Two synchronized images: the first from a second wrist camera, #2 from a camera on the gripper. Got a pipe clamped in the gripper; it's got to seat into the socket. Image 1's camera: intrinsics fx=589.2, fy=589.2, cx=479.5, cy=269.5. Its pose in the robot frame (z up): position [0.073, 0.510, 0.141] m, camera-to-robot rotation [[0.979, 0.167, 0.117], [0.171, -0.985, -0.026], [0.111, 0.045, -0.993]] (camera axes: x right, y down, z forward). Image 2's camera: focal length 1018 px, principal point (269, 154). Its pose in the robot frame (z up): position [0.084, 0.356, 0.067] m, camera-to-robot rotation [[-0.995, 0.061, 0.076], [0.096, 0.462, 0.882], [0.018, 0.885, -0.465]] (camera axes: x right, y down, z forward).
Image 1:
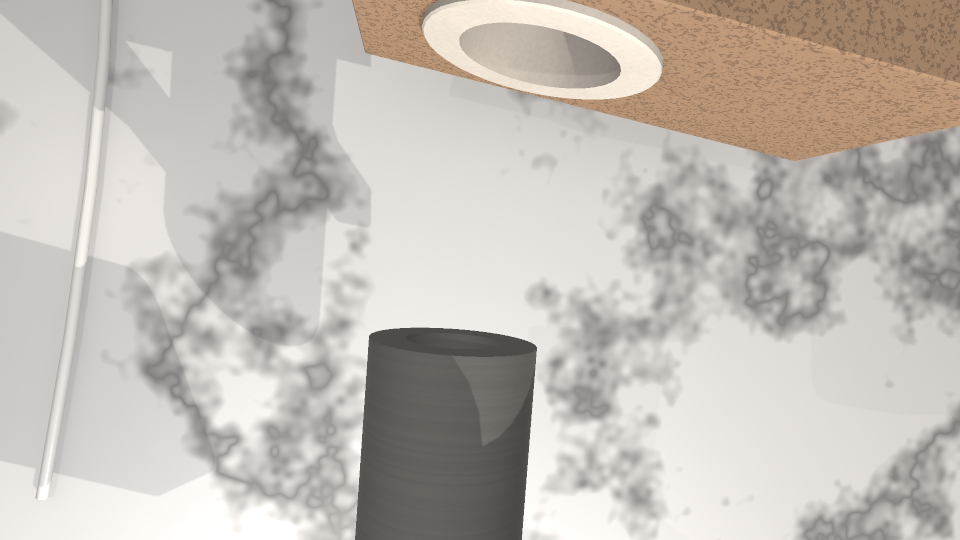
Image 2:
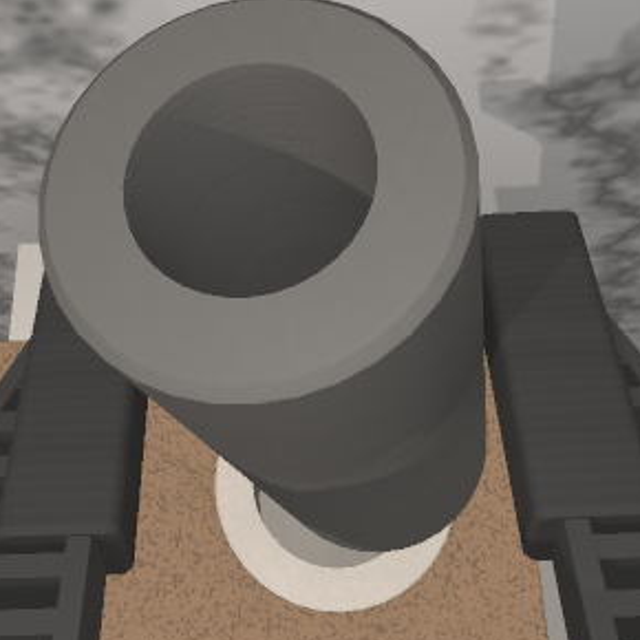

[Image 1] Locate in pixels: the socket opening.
(538, 59)

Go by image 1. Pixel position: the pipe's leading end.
(453, 340)

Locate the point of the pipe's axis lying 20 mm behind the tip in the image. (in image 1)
(445, 450)

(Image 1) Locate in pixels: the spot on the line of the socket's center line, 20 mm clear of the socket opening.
(515, 166)

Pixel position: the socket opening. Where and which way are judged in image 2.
(334, 479)

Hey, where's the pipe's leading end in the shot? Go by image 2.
(373, 433)

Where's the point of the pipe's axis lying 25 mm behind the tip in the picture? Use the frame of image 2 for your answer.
(350, 386)

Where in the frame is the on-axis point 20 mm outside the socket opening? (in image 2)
(335, 457)

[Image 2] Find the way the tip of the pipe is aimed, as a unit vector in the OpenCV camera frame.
[0.19, 0.45, 0.87]

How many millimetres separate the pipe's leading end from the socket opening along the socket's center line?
53 mm

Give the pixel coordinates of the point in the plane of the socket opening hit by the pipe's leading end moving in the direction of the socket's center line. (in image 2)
(362, 499)

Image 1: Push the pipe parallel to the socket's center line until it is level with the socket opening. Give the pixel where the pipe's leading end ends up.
(516, 46)

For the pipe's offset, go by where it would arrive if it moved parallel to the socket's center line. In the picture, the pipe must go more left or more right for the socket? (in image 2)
More left

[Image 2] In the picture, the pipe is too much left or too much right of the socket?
Too much right

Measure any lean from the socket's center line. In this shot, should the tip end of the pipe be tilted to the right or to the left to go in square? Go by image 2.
It should be tilted to the left.

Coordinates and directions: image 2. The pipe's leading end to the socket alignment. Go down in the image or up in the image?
up
